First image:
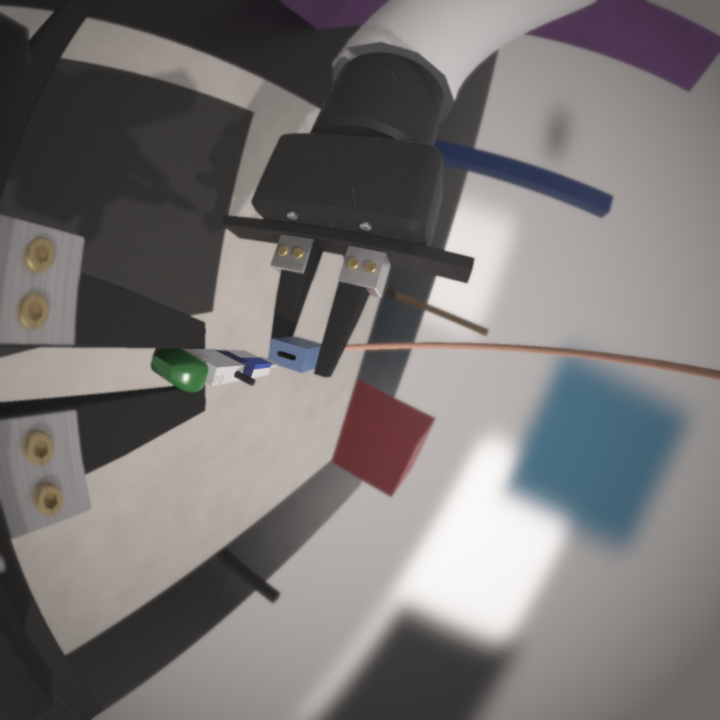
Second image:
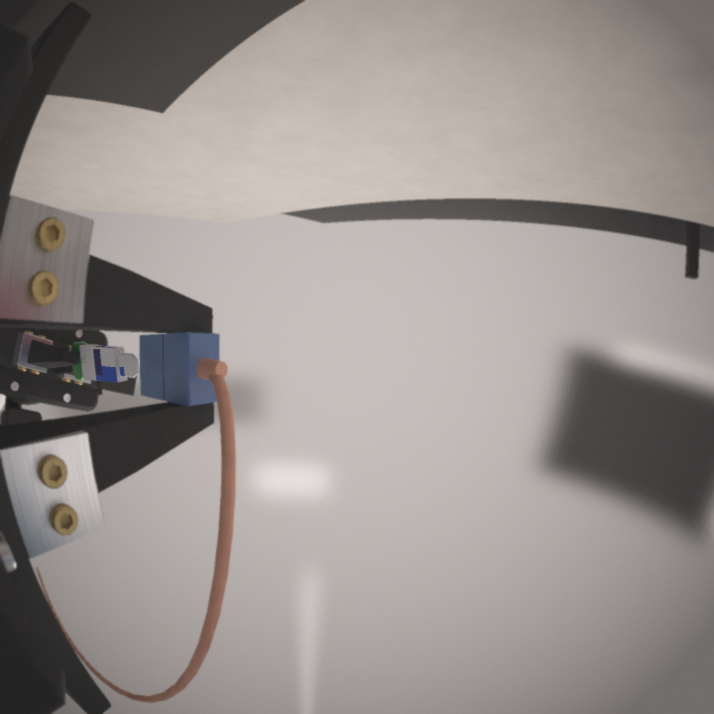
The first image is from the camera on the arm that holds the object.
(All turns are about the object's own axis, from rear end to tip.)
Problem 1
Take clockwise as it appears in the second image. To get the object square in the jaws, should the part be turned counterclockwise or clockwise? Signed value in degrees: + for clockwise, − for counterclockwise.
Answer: 21
